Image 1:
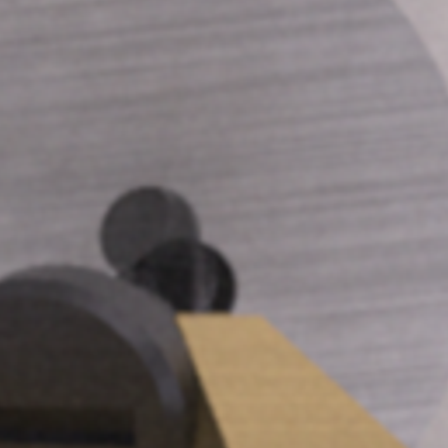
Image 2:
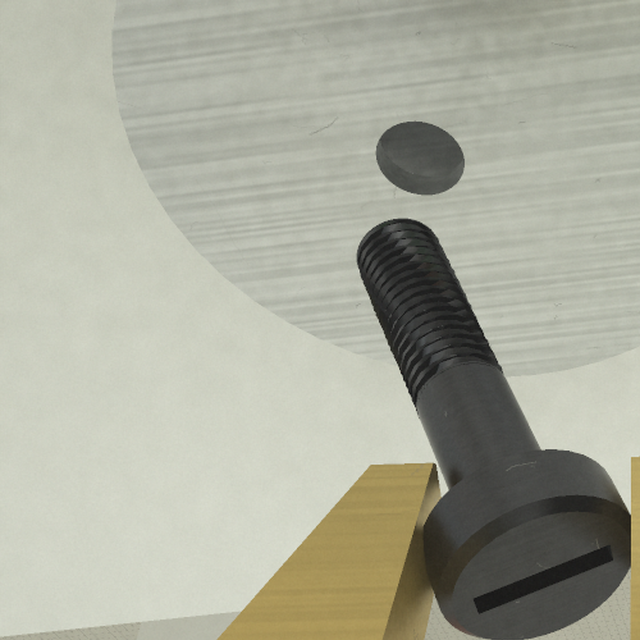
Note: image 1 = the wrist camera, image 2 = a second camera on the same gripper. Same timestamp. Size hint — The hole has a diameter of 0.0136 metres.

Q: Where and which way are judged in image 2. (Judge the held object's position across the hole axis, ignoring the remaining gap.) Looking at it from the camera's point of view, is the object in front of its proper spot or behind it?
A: front
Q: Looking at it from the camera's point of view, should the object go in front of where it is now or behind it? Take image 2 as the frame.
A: behind
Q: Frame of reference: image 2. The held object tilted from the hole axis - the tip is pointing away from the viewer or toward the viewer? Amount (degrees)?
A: 9° away
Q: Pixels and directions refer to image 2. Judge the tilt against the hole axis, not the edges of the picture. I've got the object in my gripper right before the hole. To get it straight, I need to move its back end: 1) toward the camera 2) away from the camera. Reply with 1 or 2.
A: 2
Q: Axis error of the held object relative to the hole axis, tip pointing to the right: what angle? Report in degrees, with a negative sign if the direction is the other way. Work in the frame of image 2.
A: -20
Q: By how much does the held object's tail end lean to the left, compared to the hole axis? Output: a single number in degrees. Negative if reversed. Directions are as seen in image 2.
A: -20
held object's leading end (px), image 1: (188, 286)
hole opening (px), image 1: (150, 236)
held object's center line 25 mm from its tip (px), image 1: (140, 330)
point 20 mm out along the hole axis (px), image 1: (178, 255)
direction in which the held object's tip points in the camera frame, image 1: [0.37, -0.12, 0.92]
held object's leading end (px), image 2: (397, 252)
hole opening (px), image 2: (420, 159)
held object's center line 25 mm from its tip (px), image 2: (448, 365)
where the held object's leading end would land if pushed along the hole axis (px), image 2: (416, 142)
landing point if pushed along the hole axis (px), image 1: (150, 258)
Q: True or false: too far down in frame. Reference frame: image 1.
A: True
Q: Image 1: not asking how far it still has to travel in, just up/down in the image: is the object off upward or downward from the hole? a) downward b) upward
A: a
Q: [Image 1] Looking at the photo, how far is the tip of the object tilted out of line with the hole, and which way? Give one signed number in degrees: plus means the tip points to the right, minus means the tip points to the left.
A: 22°
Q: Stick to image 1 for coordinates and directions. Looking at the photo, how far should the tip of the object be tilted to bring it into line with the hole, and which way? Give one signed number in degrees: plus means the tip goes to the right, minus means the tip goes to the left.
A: -22°
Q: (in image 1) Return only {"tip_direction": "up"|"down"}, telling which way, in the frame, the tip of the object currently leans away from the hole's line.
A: {"tip_direction": "up"}
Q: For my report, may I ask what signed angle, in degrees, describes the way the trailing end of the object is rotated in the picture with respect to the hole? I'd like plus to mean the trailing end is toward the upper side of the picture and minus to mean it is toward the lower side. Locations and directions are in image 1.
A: -2°
